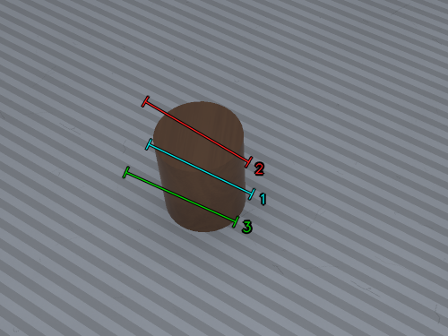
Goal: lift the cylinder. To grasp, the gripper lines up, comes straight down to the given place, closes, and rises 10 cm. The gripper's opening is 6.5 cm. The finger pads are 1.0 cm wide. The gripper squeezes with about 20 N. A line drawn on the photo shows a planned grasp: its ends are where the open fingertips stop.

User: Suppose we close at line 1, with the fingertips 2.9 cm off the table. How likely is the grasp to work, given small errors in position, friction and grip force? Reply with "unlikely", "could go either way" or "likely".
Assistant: likely
